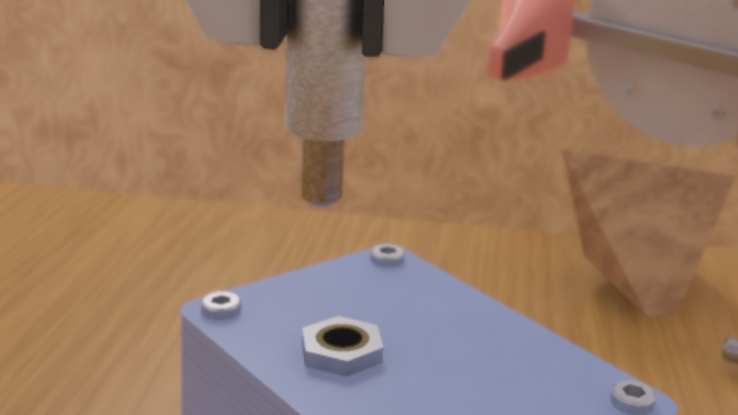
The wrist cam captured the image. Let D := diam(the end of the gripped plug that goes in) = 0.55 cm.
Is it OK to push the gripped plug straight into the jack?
Not yet. Tilt the gripped plug's tail end 7 deg farther from the camera, pivoting on its tip. Shift the gripped plug 3.7 mm right and 6.0 mm farther from the camera. Then push it straight in.
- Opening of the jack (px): [342, 337]
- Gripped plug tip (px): [321, 199]
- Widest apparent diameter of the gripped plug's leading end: 29 px
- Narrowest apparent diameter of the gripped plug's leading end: 14 px
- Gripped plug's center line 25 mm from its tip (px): [327, 21]
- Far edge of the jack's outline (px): [342, 327]
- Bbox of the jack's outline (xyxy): [322, 327, 362, 348]
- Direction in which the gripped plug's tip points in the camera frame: [-0.08, 0.92, 0.39]
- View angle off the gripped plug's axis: 61 deg
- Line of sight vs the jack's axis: 60 deg
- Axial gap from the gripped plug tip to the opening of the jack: 24.0 mm
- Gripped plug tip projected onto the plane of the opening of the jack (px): [315, 358]
